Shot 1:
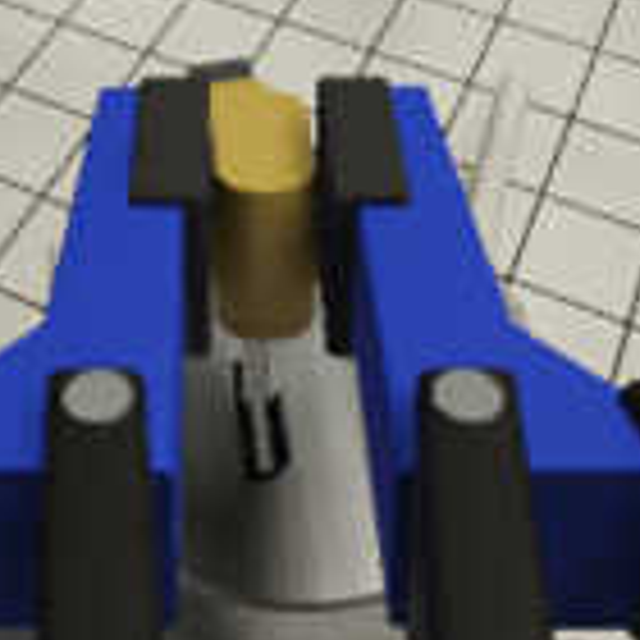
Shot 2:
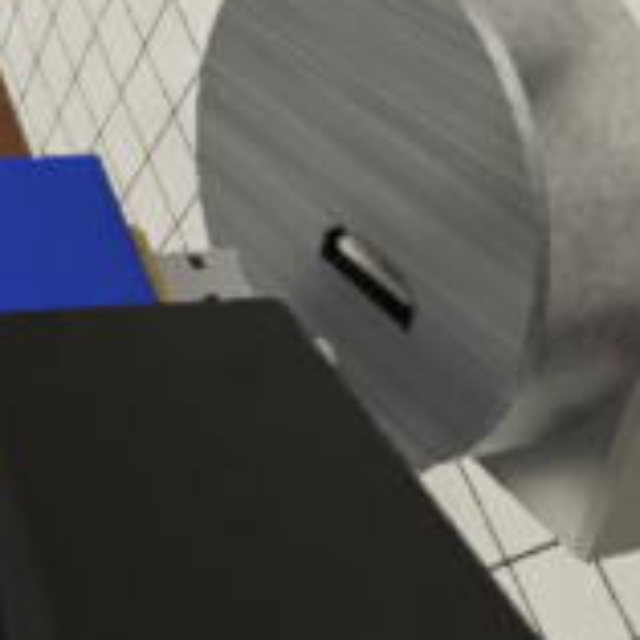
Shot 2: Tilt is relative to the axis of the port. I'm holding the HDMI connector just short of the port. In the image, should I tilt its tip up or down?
Up
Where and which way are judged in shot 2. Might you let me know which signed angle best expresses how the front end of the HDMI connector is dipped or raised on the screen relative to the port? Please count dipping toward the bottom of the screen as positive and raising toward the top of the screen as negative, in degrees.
+9°
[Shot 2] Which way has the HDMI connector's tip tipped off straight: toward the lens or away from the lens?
Toward the lens, by 10°.
